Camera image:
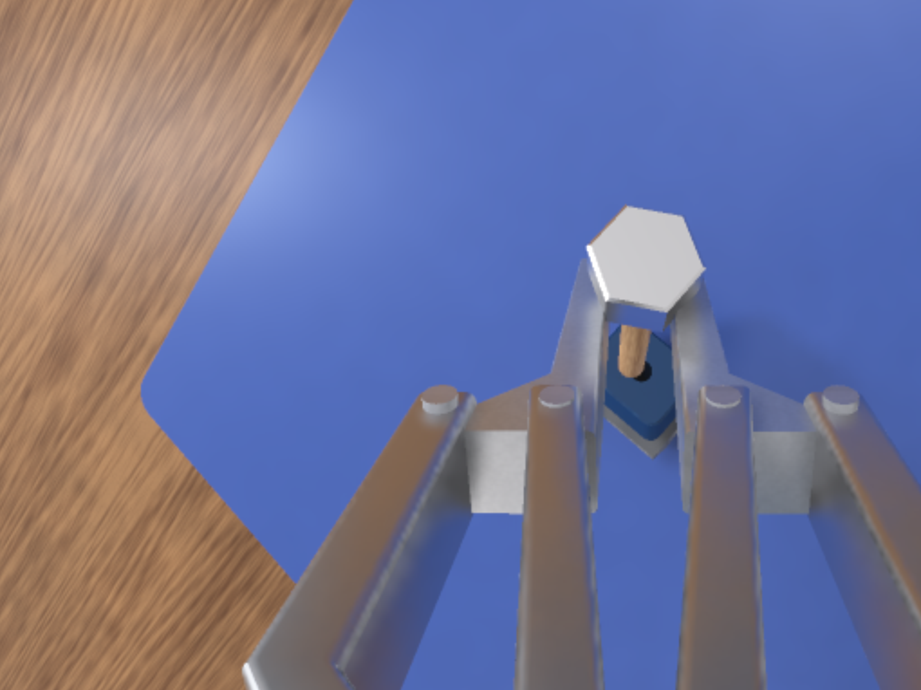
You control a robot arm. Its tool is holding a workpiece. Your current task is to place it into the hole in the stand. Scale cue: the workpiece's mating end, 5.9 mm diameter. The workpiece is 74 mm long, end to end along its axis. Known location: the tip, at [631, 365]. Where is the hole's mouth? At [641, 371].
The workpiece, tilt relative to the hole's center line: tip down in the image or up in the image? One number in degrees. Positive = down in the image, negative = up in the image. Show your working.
Tip at [631, 365]
50 mm back along its center line: [639, 301]
If it were straight, that would be at [628, 300]
The difference has a component of 1.3 px down in the image
At about 5.36 px/mm, that's 1.3 / 5.36 = 0.2 mm
Its tail end leans asin(0.2 / 50) = 0° that way
=> 0
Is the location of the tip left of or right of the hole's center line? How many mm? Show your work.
Tip at [631, 365], hole at [641, 371]
Gap along the axis ≈ 45.8 mm
Pushed straight in, it lands at [632, 403]
Its miss has a component of 8.9 px left
Scale that way ≈ 3.55 px/mm
Offset = 8.9 / 3.55 = 2.5 mm
=> 2.5 mm left
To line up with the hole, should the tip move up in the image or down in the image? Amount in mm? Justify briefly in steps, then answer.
Tip at [631, 365], hole at [641, 371]
Gap along the axis ≈ 45.8 mm
Pushed straight in, it lands at [632, 403]
Its miss has a component of 32.3 px down in the image
Scale that way ≈ 3.51 px/mm
Offset = 32.3 / 3.51 = 9.2 mm
=> 9.2 mm up
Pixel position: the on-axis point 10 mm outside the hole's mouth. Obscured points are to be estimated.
[641, 362]
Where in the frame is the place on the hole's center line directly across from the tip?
[641, 327]
